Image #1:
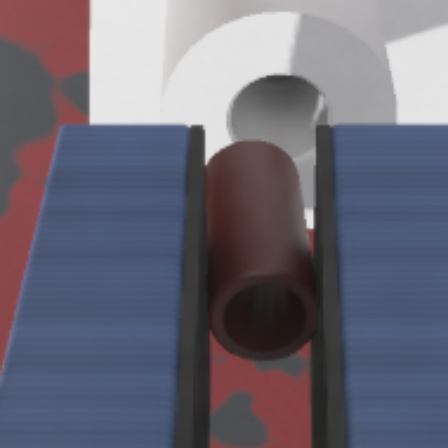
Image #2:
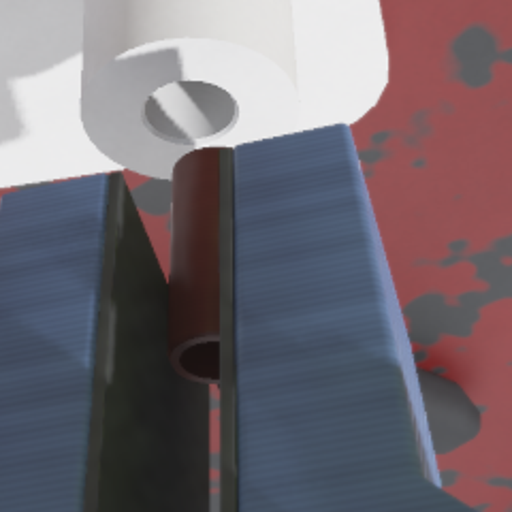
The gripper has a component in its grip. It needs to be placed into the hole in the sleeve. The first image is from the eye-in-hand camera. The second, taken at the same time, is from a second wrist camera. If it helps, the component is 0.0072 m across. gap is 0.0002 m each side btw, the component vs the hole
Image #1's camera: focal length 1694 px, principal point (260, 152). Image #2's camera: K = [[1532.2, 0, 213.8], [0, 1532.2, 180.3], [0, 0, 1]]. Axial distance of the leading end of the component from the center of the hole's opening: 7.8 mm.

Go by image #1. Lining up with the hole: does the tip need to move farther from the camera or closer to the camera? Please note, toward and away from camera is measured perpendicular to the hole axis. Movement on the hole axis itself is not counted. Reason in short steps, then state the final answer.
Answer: Image #1: tip at (250, 183), hole at (279, 119)
Image #2: tip at (217, 174), hole at (190, 113)
Let g be the gap along the axis, d the offset away from image #1's camera, and s the offset to the right in image #1
s ≈ -2.5 mm
In image #1 it looks 4.4 mm out along the axis: 0.48 g + 0.88 d + 0.02 s = 4.4
In image #2 it looks 4.9 mm out along the axis: 0.76 g - 0.62 d + 0.2 s = 4.9
Solving: g = 7.8 mm, d = 0.8 mm
Final answer: Closer

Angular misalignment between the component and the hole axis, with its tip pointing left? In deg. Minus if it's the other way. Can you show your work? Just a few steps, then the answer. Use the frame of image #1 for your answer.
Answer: Tip at (250, 183)
10 mm back along its center line: (258, 258)
If it were straight, that would be at (253, 258)
The difference has a component of 4.9 px right
At about 14.73 px/mm, that's 4.9 / 14.73 = 0.3 mm
Its rear end leans asin(0.3 / 10) = 2° that way, so its tip points left
Final answer: 2

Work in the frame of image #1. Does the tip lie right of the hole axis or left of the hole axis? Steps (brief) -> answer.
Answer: Tip at (250, 183), hole at (279, 119)
Gap along the axis ≈ 7.8 mm
Pushed straight in, it lands at (248, 131)
Its miss has a component of 32.0 px left
Scale that way ≈ 13.01 px/mm
Offset = 32.0 / 13.01 = 2.5 mm
Final answer: Left

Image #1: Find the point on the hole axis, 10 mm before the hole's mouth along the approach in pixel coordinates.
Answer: (284, 186)

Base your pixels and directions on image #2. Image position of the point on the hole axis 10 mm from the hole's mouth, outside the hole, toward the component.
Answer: (192, 209)

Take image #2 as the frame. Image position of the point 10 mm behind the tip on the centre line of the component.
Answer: (216, 279)

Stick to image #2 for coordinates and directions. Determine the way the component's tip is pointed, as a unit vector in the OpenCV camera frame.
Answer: [0.01, -0.79, 0.61]

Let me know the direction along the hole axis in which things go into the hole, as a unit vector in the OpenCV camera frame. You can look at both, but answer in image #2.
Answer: [-0.03, -0.79, 0.62]

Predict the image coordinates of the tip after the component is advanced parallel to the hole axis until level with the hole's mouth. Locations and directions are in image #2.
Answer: (215, 100)

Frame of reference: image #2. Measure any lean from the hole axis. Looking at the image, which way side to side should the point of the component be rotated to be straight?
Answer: Left

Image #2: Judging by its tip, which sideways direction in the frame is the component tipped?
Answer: Right

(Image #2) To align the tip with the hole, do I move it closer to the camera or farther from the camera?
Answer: Farther

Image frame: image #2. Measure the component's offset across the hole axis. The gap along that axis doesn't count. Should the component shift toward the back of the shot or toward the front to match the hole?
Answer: Toward the back
